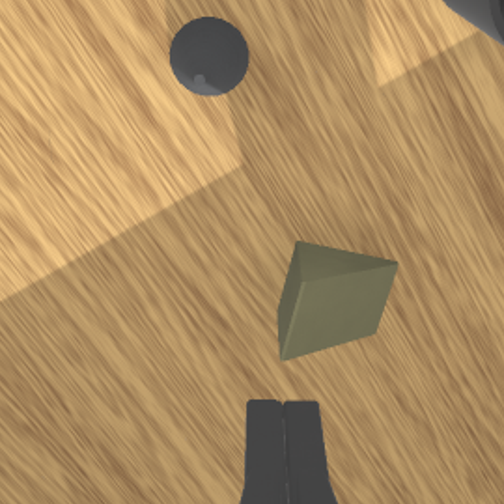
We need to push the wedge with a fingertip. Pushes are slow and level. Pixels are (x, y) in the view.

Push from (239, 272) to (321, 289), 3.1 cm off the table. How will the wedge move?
It slides, and turns clockwise by about 15° (seen from above).
